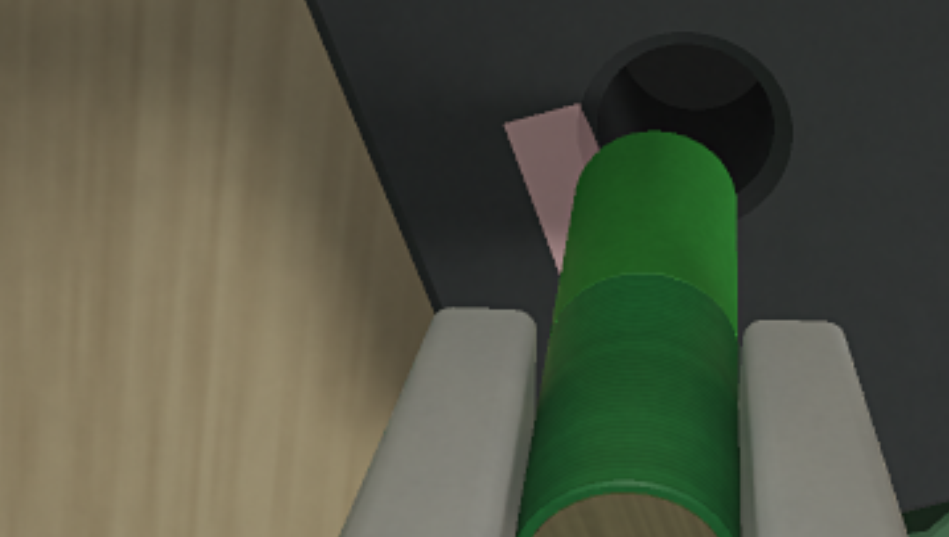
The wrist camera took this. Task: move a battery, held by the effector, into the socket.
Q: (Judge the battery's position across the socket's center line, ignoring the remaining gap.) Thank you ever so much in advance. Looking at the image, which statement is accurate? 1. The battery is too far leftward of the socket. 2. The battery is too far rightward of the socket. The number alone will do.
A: 1
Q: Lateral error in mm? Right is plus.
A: -2 mm
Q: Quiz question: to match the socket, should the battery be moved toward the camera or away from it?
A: Toward it
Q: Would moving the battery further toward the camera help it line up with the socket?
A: Yes
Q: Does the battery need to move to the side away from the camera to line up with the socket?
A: No
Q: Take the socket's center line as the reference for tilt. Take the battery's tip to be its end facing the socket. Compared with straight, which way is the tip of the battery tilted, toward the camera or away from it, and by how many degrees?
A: Toward the camera, 3°
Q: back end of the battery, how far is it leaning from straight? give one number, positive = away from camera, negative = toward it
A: +3°
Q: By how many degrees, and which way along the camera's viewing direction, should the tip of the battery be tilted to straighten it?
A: 3° away from the camera
